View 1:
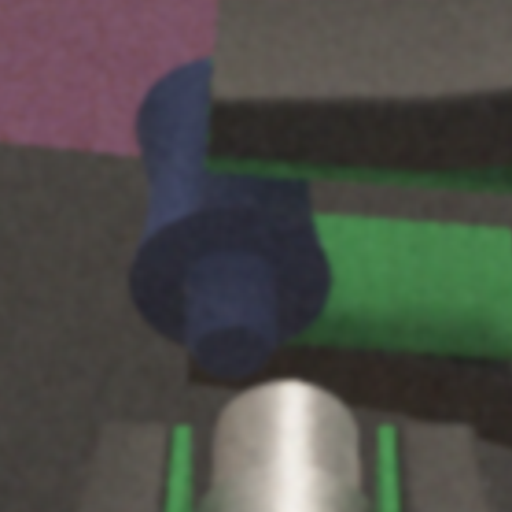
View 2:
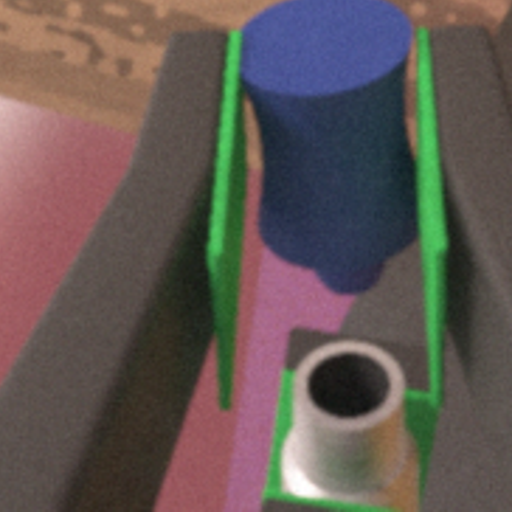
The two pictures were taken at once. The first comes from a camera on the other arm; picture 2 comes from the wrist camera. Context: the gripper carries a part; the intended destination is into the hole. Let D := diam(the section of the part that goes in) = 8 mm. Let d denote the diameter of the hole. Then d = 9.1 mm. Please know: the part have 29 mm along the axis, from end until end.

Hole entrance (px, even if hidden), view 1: (286, 438)
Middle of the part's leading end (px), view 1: (232, 351)
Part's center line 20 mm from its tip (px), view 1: (229, 193)
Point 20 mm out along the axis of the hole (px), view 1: (288, 280)
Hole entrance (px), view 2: (348, 384)
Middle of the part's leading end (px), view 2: (351, 274)
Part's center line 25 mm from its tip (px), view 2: (326, 76)
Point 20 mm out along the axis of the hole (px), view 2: (345, 238)
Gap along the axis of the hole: 0.011 m
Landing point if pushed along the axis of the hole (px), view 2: (352, 349)
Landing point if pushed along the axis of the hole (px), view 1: (227, 438)
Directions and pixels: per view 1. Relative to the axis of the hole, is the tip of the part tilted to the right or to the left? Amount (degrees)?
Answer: Right, 2.6 deg
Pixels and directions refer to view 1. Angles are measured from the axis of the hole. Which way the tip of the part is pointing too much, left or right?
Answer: It points too much to the right.
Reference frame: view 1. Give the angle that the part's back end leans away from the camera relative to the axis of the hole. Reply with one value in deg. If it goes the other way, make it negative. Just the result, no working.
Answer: -5.3
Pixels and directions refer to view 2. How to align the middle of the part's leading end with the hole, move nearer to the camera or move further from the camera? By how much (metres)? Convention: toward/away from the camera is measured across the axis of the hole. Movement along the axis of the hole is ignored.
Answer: Nearer, 0.005 m
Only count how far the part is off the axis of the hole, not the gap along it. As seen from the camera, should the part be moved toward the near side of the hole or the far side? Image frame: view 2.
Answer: near
